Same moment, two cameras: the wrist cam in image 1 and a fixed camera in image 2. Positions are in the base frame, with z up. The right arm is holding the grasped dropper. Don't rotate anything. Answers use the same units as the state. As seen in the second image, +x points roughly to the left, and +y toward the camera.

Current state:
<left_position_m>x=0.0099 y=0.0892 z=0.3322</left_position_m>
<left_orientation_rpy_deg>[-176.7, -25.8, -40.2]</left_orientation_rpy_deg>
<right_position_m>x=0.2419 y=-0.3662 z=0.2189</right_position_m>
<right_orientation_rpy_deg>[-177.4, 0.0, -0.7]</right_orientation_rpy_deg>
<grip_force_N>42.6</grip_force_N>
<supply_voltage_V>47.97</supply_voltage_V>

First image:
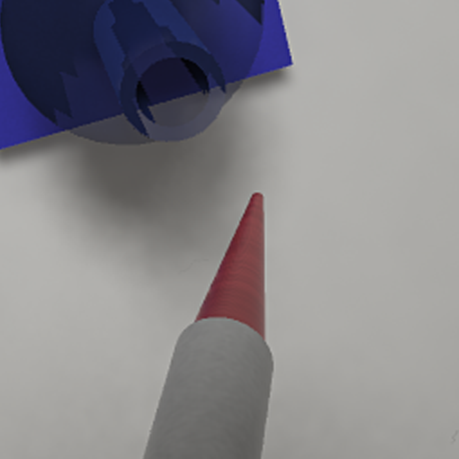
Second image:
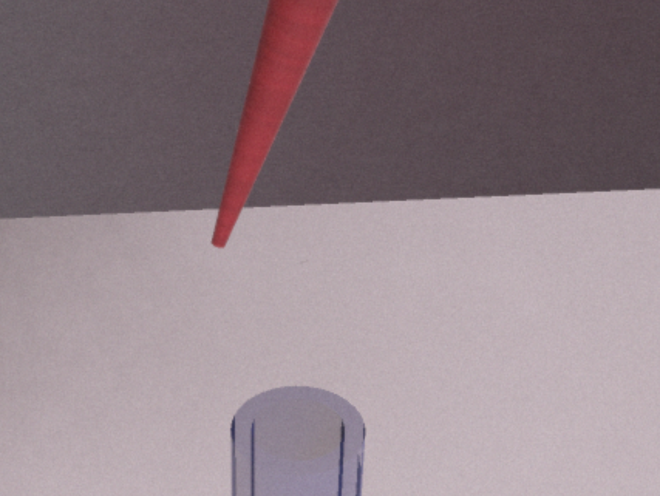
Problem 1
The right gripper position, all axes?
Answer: x=0.2419 y=-0.3662 z=0.2189
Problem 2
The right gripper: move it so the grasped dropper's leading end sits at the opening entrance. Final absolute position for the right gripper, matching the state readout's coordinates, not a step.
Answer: x=0.2324 y=-0.3609 z=0.1962
